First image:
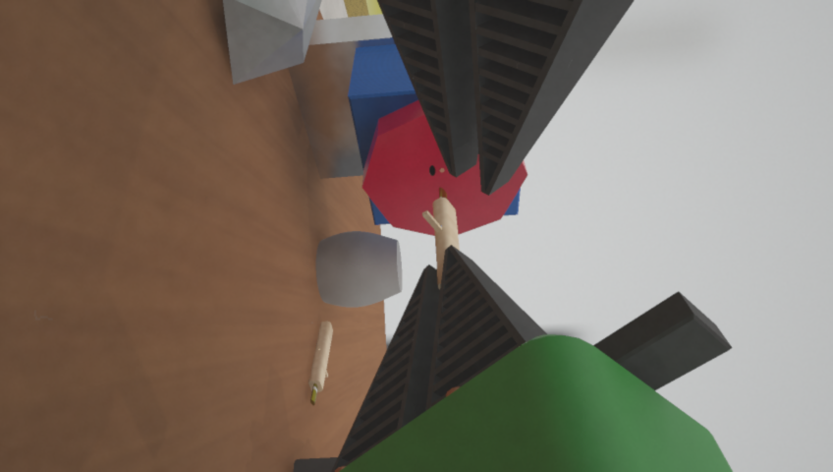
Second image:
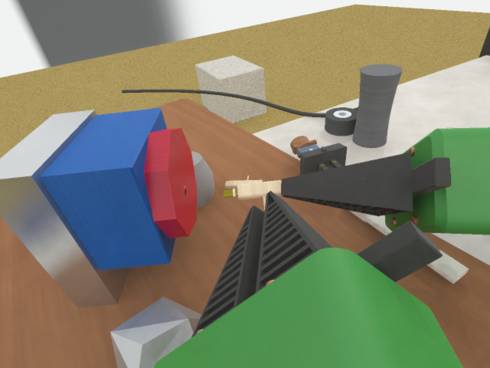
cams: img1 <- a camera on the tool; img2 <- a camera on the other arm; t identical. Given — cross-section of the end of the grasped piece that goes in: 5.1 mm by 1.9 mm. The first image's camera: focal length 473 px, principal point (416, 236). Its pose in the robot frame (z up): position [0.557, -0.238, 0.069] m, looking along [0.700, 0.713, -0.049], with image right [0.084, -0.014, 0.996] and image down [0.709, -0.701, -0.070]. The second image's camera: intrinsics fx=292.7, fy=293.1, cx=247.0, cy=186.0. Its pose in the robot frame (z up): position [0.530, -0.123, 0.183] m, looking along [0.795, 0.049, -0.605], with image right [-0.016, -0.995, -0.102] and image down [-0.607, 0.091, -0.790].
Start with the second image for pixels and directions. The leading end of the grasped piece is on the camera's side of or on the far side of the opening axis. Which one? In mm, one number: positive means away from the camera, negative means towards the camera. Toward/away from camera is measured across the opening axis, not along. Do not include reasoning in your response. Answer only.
-10.2
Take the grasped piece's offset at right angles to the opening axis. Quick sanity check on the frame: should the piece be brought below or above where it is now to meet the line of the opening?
Above
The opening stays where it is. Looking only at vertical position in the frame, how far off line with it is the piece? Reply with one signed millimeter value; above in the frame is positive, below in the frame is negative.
-3.5 mm
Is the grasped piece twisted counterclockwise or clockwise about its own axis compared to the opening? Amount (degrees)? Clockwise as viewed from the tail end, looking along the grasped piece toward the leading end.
Counterclockwise, 28°
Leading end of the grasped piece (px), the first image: (442, 191)
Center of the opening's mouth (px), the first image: (432, 170)
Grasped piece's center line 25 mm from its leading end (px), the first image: (446, 239)
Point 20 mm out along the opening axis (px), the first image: (434, 201)
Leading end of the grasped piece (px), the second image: (223, 193)
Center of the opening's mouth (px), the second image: (185, 192)
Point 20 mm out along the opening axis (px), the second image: (215, 189)
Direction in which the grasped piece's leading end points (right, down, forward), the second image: [-0.99, 0.10, 0.04]
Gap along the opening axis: 26.2 mm
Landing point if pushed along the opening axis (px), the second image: (182, 198)
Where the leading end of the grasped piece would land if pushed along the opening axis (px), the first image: (439, 150)
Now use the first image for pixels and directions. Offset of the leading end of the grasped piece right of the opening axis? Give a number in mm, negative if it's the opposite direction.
3.5
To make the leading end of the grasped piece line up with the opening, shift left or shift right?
Left
